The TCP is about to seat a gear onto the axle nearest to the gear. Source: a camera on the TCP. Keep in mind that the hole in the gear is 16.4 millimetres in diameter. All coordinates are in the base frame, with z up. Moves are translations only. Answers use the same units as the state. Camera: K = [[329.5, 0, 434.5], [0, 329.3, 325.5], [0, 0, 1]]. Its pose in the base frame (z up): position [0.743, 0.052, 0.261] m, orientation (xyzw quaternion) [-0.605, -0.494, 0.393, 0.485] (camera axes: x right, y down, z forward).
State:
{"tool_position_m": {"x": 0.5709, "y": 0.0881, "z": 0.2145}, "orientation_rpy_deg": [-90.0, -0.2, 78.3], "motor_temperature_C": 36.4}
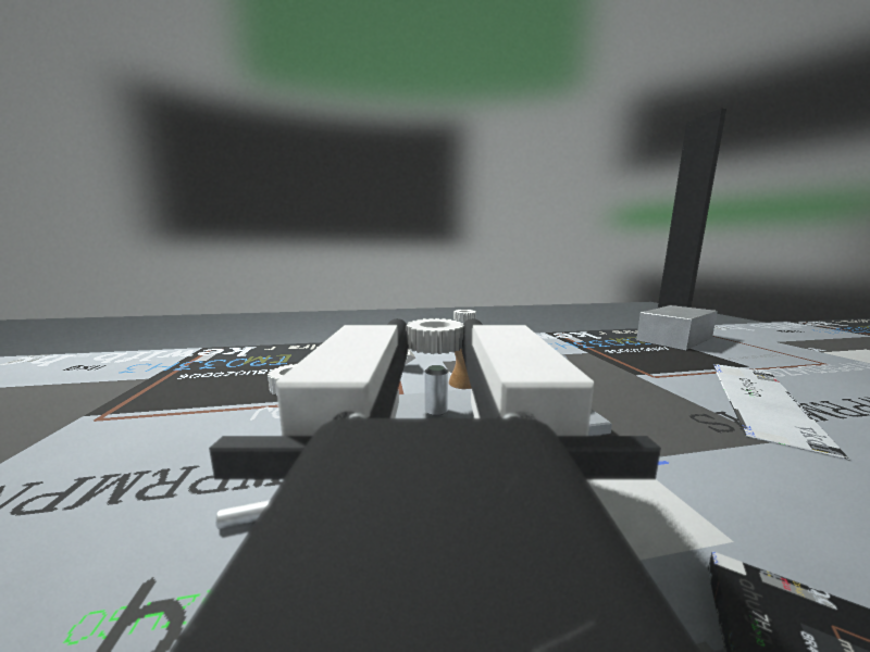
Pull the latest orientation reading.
[-90.0, -0.2, 78.3]
